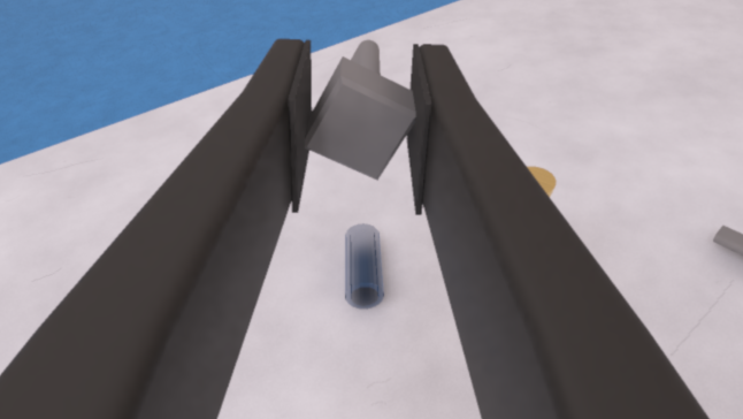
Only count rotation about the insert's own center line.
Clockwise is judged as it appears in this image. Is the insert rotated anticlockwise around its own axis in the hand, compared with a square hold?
No
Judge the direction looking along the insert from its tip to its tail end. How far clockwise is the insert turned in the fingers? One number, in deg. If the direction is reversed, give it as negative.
-26
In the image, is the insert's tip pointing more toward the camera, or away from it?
Away
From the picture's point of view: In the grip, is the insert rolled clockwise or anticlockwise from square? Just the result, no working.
Clockwise
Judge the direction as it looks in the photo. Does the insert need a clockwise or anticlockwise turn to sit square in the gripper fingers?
Anticlockwise
